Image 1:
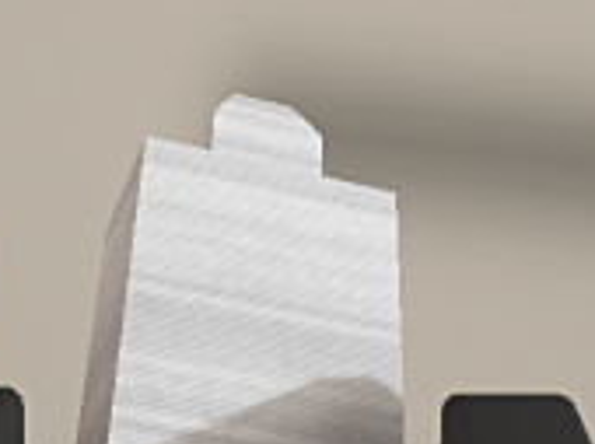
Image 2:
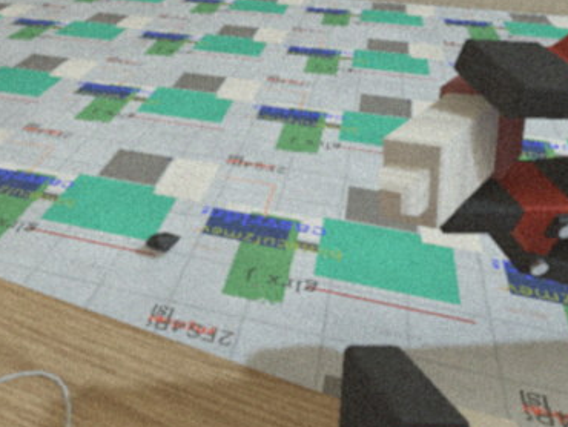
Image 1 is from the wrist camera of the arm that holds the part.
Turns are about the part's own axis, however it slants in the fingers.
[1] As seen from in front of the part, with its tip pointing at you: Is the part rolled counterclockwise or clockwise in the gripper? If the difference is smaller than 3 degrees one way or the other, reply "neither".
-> counterclockwise
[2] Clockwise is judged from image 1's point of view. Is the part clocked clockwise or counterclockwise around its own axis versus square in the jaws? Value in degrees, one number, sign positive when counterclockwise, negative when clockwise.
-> -19.9
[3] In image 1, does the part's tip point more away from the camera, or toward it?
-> away
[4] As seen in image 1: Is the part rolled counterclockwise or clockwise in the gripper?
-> clockwise
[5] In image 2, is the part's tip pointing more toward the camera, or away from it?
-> toward
